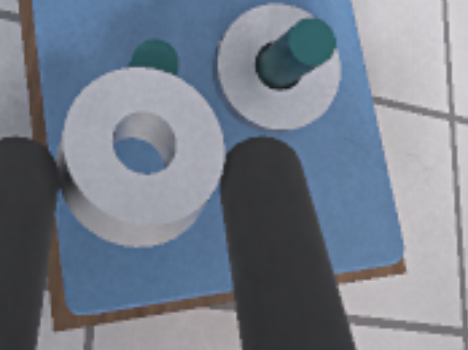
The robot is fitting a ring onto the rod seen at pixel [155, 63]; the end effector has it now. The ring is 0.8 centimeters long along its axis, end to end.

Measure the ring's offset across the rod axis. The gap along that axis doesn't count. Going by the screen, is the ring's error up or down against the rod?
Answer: The error is down on the screen.
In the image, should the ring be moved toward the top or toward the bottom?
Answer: Top
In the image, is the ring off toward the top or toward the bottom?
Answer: Bottom
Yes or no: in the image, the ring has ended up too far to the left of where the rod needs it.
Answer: Yes
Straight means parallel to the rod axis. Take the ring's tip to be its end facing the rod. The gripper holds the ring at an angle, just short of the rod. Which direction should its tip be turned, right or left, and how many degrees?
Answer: Right, 7 degrees
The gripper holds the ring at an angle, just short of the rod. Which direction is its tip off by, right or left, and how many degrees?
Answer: Left, 7 degrees
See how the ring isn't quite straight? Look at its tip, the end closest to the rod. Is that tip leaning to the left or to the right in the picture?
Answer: Left
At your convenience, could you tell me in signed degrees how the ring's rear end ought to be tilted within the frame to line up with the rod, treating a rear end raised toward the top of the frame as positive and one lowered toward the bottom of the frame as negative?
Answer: -20°
